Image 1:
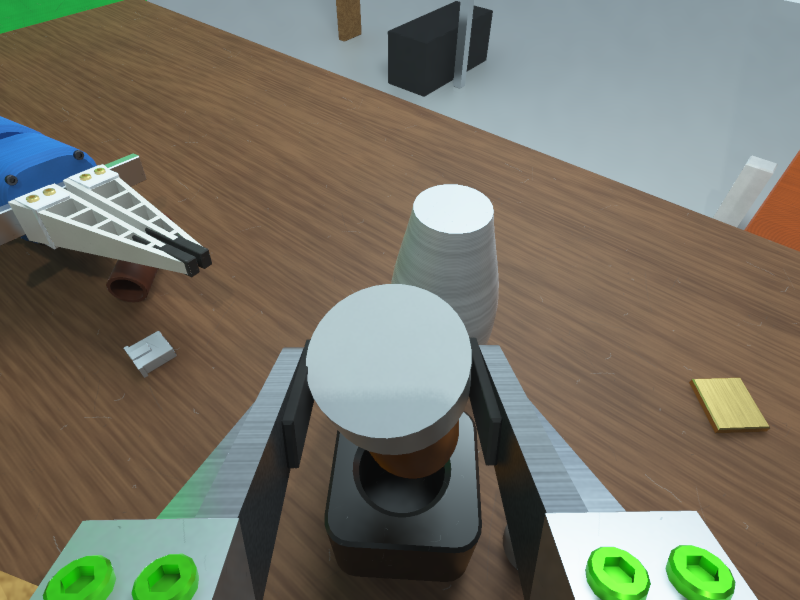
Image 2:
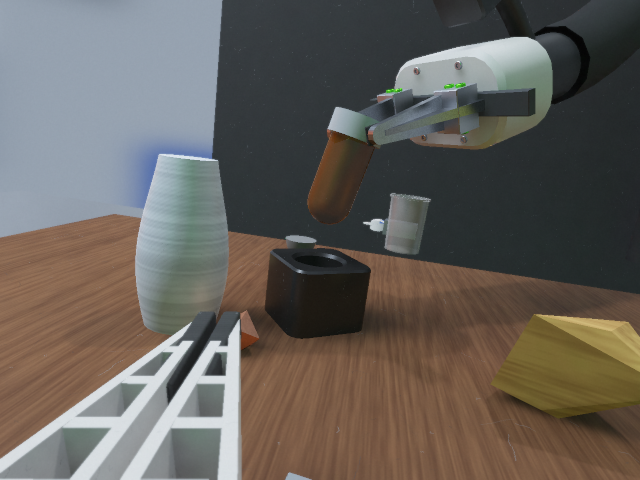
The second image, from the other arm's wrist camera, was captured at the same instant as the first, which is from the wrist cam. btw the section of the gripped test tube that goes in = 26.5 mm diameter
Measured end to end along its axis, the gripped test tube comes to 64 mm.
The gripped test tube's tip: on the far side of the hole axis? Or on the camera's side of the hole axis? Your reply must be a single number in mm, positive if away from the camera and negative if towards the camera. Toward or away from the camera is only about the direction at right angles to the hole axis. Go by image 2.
4
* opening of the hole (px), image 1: (402, 466)
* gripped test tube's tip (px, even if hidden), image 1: (415, 440)
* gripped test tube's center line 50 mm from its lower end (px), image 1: (396, 381)
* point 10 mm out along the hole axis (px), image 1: (402, 453)
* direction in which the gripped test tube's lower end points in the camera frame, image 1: [0.11, 0.50, 0.86]
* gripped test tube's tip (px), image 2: (322, 222)
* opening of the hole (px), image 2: (319, 259)
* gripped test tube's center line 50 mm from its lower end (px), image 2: (352, 142)
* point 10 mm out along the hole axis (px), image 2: (321, 243)
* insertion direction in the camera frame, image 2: [-0.12, 0.97, 0.21]
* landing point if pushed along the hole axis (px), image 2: (317, 257)
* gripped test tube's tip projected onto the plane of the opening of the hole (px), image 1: (413, 469)

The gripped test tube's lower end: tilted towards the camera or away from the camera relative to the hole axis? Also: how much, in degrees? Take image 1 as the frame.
away, 12°

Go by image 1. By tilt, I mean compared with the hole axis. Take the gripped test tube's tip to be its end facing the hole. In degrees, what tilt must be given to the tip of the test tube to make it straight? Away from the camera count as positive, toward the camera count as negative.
-12°
